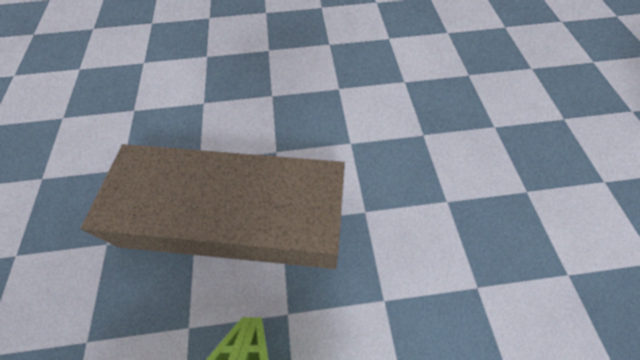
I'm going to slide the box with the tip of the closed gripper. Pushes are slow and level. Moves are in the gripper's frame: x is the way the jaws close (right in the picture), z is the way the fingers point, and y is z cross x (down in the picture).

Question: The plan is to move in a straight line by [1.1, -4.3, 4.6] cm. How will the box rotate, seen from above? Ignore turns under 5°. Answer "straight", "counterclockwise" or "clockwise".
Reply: counterclockwise

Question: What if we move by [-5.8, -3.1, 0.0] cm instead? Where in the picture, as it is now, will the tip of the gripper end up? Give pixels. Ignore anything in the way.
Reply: [93, 264]
